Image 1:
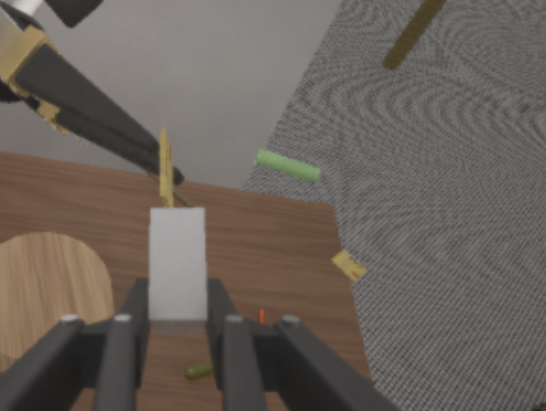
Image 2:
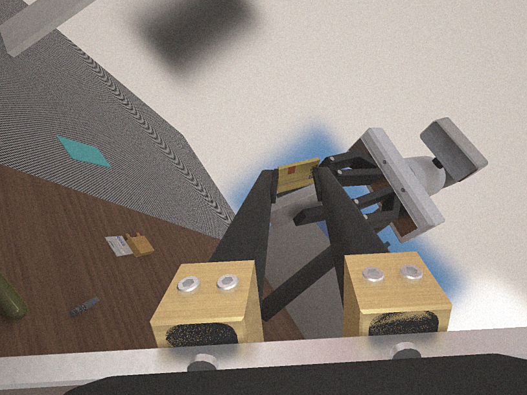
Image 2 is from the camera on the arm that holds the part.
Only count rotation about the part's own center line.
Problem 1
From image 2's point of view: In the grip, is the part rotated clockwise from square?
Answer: no
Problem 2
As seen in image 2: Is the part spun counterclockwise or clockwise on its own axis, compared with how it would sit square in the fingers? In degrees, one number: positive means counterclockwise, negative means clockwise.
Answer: 15
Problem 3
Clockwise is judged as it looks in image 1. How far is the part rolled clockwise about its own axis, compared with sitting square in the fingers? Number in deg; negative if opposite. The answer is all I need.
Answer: 15
